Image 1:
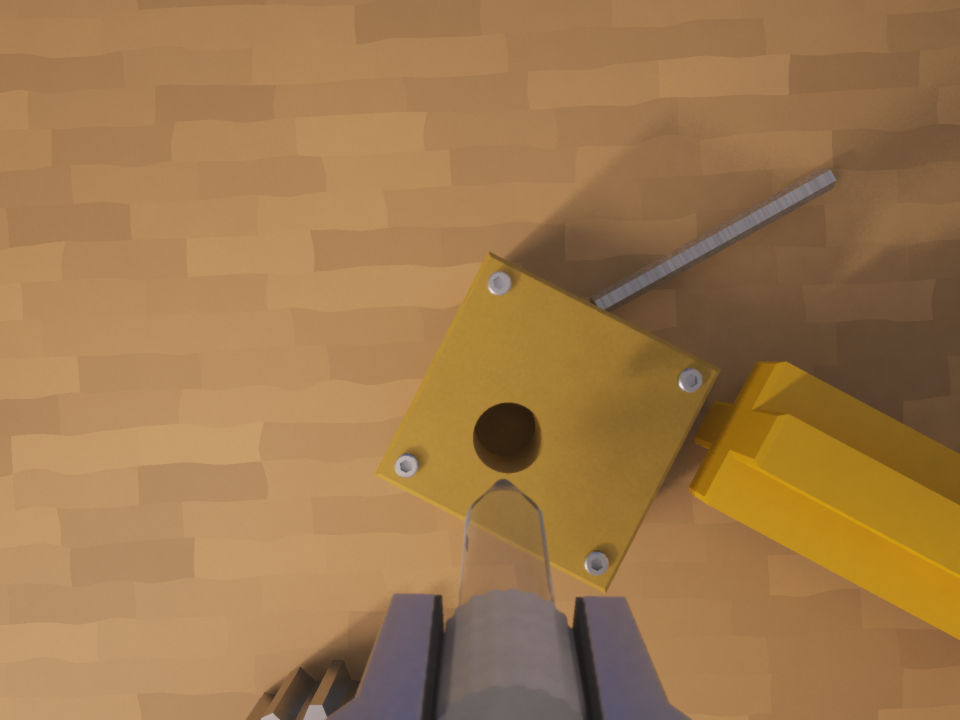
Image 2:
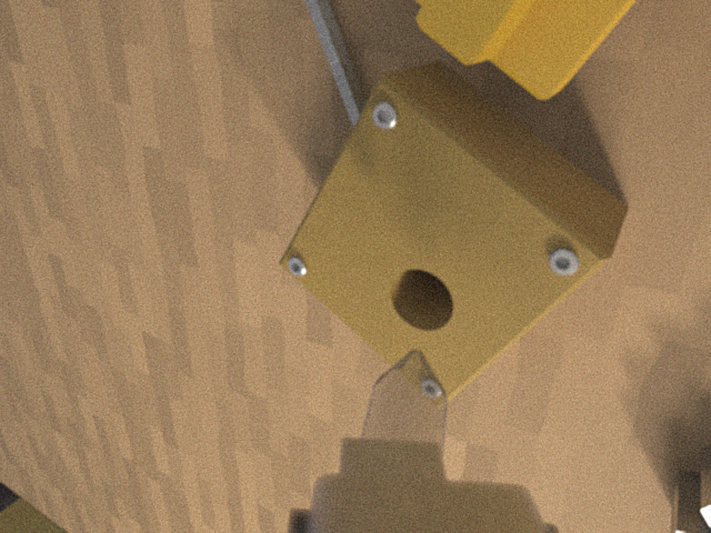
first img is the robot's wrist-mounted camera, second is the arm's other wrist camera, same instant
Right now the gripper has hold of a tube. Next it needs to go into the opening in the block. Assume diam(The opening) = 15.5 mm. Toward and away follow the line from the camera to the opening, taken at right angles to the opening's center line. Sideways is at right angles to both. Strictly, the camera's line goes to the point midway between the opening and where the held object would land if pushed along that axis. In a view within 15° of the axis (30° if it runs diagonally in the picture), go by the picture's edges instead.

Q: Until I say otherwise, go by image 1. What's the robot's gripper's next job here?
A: Tilt the tube's rear end 19° up in the image, pivoting on its tip. Move the tube 1.6 mm right and 6.8 mm up in the image. Then guide it straight in.
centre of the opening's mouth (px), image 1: (508, 437)
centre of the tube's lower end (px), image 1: (503, 486)
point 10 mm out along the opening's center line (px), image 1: (510, 444)
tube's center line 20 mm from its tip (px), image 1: (505, 555)
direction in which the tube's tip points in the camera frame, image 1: [0.02, -0.33, 0.95]
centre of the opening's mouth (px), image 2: (421, 300)
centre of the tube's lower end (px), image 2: (416, 356)
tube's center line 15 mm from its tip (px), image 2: (407, 409)
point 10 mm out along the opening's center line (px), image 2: (401, 321)
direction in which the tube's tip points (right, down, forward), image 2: [0.20, -0.47, 0.86]
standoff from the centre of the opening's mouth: 17.1 mm
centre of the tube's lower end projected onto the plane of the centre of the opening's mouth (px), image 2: (448, 316)
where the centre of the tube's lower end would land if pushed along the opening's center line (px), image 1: (501, 469)
